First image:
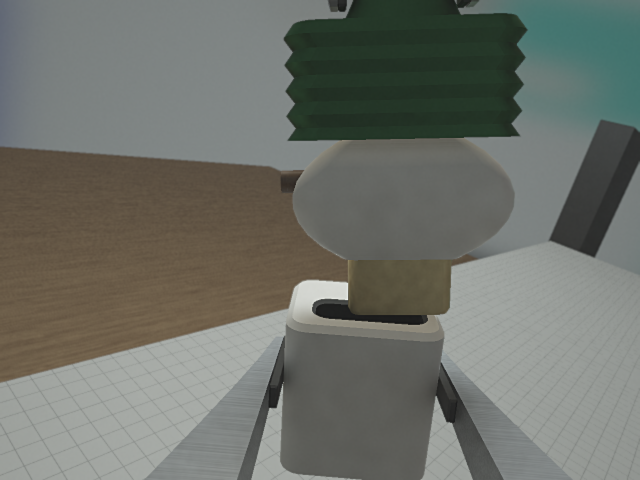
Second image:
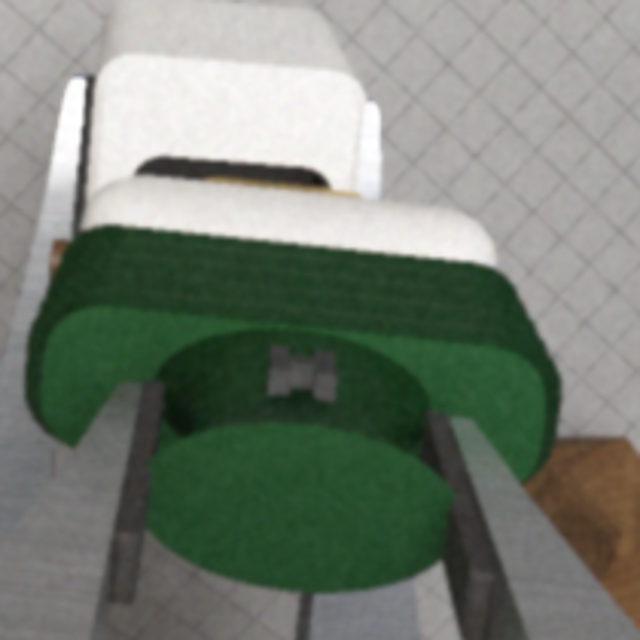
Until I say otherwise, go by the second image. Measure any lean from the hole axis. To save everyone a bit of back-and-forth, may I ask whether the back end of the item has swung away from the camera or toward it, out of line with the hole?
Toward
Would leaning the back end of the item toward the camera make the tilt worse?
Yes
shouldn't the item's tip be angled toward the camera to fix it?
yes
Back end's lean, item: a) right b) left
b
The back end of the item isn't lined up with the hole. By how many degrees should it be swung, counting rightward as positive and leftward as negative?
+3°
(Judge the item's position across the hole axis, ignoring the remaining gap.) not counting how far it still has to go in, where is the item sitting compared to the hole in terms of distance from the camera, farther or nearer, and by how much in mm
farther, 2.6 mm
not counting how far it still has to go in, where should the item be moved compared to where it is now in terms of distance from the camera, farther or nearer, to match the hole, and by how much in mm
nearer, 2.6 mm
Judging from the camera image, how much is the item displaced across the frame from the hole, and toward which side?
7.0 mm toward the right
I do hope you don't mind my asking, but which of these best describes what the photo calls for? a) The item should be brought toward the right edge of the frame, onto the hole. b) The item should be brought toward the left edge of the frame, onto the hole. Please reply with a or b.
b
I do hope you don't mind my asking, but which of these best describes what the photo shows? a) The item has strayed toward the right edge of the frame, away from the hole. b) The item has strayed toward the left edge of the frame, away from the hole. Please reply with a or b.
a
